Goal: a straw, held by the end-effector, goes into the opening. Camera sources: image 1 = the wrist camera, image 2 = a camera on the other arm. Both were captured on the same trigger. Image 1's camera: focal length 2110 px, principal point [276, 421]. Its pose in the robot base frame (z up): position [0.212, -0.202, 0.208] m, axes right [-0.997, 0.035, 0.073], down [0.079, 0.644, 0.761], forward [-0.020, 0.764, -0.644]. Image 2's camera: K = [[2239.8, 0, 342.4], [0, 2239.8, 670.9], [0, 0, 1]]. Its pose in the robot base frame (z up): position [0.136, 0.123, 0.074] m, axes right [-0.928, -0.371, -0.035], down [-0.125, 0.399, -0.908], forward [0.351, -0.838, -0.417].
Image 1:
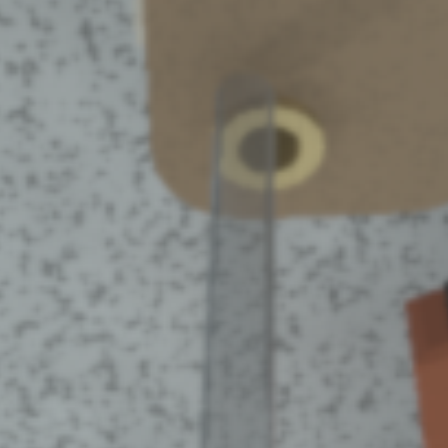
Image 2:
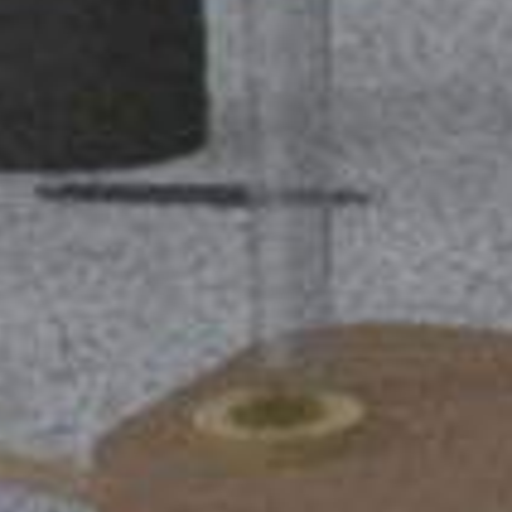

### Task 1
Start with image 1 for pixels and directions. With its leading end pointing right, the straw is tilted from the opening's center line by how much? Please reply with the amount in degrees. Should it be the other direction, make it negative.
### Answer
3
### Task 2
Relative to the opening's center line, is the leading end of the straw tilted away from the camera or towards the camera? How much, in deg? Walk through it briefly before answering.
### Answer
Leading end at [245, 97]
50 mm back along its center line: [238, 343]
If it were straight, that would be at [276, 424]
The difference has a component of 74.1 px towards the camera
At about 6.61 px/mm, that's 74.1 / 6.61 = 11.2 mm
Its rear end leans asin(11.2 / 50) = 13° that way, so its leading end points away from the camera
Final answer: 13° away
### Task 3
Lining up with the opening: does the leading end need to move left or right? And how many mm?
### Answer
2.2 mm right
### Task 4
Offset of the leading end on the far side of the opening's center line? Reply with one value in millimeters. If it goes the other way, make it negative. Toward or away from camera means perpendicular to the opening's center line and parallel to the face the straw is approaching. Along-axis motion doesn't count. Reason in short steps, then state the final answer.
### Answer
Image 1: leading end at [245, 97], opening at [269, 149]
Image 2: leading end at [292, 365], opening at [276, 412]
Let g be the gap along the axis, d the offset away from image 1's camera, and s the offset to the right in image 1
s ≈ -2.2 mm
In image 1 it looks -6.3 mm out along the axis: 0.68 g + 0.74 d = -6.3
In image 2 it looks 3.8 mm out along the axis: 0.95 g - 0.29 d - 0.12 s = 3.8
Solving: g = 0.9 mm, d = -9.3 mm
Final answer: -9.3
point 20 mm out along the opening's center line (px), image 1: [281, 268]
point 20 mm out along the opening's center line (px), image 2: [263, 154]
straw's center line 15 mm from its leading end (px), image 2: [289, 177]
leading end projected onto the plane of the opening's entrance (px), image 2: [293, 375]
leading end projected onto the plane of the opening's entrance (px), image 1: [244, 92]
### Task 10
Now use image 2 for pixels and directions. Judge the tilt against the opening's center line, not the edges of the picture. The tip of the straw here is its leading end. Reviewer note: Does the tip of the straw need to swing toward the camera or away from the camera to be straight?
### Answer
The tip needs to swing 13° away from the camera.
